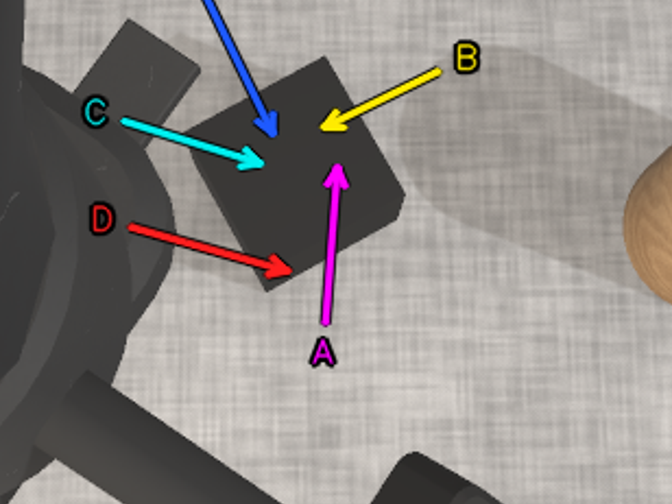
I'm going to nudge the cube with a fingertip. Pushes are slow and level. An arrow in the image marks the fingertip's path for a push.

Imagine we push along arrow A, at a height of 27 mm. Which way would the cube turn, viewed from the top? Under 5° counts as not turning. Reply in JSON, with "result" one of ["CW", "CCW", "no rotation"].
{"result": "CCW"}
